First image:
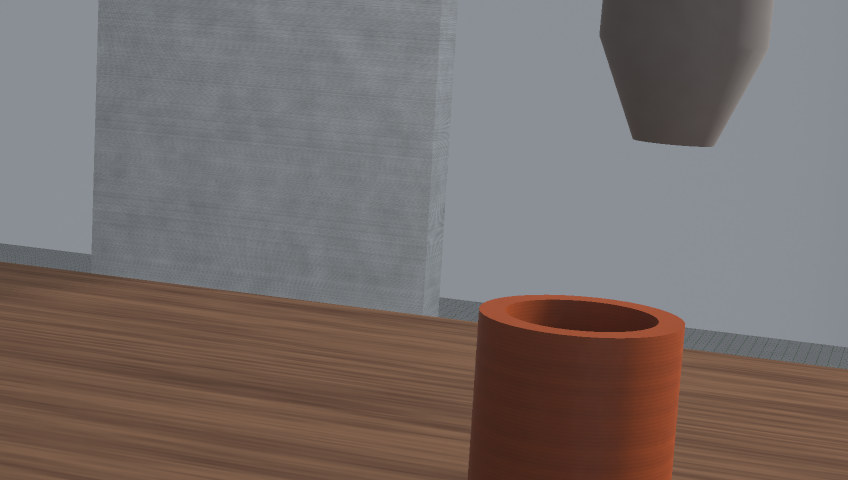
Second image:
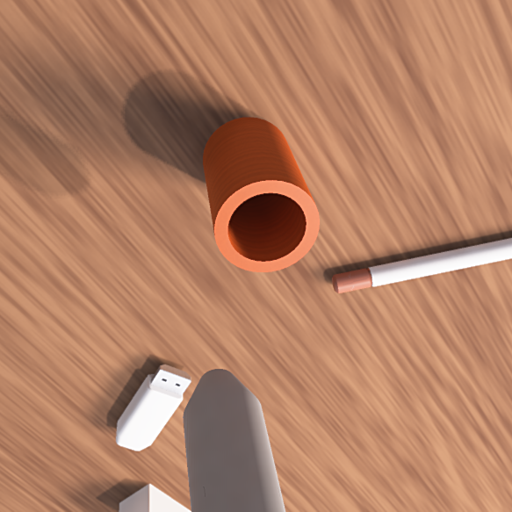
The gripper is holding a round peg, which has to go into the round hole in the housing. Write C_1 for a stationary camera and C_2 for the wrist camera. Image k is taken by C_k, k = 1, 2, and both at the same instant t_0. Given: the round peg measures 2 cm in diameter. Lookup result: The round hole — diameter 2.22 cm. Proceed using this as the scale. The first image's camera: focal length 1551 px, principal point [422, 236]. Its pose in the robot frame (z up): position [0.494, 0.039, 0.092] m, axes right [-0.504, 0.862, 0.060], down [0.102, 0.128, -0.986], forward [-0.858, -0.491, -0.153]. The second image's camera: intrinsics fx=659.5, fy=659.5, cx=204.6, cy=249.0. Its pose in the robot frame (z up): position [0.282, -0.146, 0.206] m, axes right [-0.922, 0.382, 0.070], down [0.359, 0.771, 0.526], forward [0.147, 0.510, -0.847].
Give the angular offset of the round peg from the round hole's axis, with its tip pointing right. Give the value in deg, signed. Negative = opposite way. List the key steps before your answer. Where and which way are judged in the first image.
Tip at [673, 142]
10 mm back along its center line: [681, 59]
If it were straight, that would be at [680, 58]
The difference has a component of 1.4 px right
At about 8.48 px/mm, that's 1.4 / 8.48 = 0.2 mm
Its back end leans asin(0.2 / 10) = 1° that way, so its tip points left
Answer: -1
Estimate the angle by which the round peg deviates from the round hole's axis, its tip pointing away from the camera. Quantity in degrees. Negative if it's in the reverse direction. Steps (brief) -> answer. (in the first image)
If it were straight, the round peg would be seen about 85° from end-on
It's seen about 86° from end-on
Its back end leans 86 - 85 = 1° away from the camera, so its tip points towards the camera
Answer: -1
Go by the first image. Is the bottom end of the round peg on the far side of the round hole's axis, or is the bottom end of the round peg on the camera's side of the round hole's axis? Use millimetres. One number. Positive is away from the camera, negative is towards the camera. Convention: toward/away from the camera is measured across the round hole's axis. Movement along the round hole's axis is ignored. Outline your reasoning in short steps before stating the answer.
The first image: tip at [673, 142], round hole at [581, 315]
The second image: tip at [217, 382], round hole at [267, 228]
Let g be the gap along the axis, d the offset away from the first image's camera, and s the offset to the right in the first image
s ≈ 10.1 mm
In the first image it looks 21.6 mm out along the axis: 0.98 g + 0.2 d = 21.6
In the second image it looks -24.4 mm across the axis (right is positive): 0.89 d + 0.46 s = -24.4
Solving: g = 28.7 mm, d = -32.6 mm
Answer: -32.6
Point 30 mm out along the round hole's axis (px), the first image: [597, 107]
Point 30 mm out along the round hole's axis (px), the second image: [285, 290]
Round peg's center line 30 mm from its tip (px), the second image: [231, 473]
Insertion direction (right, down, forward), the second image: [-0.07, -0.53, 0.85]
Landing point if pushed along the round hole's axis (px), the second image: [209, 316]
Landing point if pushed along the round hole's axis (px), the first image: [653, 373]
